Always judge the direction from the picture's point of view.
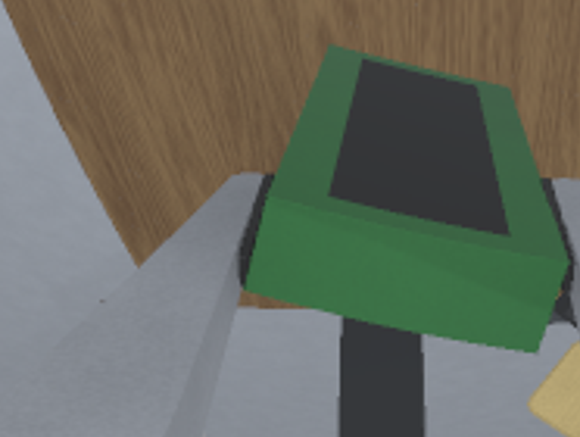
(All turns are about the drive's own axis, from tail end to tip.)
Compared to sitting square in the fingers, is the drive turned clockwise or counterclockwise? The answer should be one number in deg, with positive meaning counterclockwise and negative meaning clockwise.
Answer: -13

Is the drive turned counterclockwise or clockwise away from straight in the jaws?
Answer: Clockwise
